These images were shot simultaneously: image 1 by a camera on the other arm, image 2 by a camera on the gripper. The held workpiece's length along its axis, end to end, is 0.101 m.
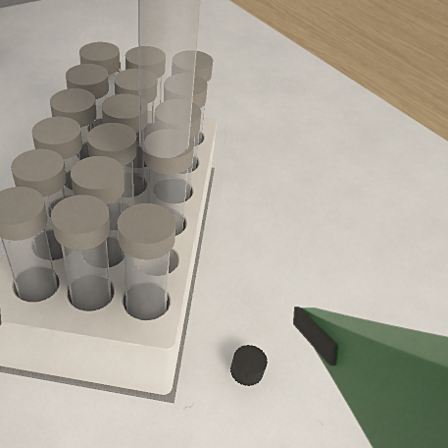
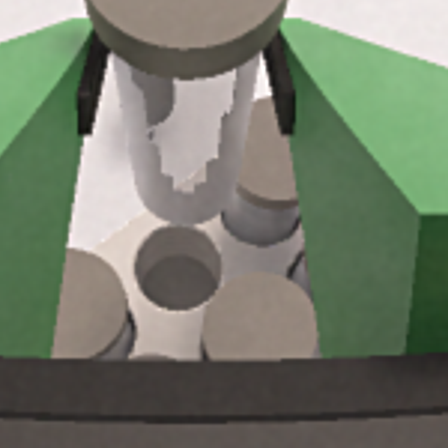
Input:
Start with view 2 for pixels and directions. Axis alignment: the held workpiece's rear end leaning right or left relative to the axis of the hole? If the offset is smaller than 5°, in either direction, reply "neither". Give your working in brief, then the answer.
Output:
Tip at [186, 176]
50 mm back along its center line: [186, 95]
If it were straight, that would be at [186, 95]
The difference has a component of 0.0 px right
At about 6.11 px/mm, that's 0.0 / 6.11 = 0.0 mm
Its rear end leans asin(0.0 / 50) = 0° that way
Answer: neither

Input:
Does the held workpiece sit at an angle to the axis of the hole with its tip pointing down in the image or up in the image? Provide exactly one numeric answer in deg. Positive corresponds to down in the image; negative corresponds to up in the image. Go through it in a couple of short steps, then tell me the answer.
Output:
Tip at [186, 176]
50 mm back along its center line: [186, 95]
If it were straight, that would be at [186, 95]
The difference has a component of 0.0 px down in the image
At about 5.72 px/mm, that's 0.0 / 5.72 = 0.0 mm
Its rear end leans asin(0.0 / 50) = 0° that way
Answer: 0

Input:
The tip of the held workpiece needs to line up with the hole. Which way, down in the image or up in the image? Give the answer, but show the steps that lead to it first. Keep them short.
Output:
Tip at [186, 176], hole at [178, 267]
Gap along the axis ≈ 79.7 mm
Pushed straight in, it lands at [186, 250]
Its miss has a component of 17.9 px up in the image
Scale that way ≈ 3.42 px/mm
Offset = 17.9 / 3.42 = 5.2 mm
Answer: Down
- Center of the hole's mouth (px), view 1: [156, 258]
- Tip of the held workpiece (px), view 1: [164, 144]
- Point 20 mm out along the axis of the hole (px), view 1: [157, 233]
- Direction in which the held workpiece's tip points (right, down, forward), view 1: [0.00, 0.64, 0.77]
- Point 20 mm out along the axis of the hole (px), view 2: [177, 254]
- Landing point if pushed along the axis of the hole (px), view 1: [159, 265]
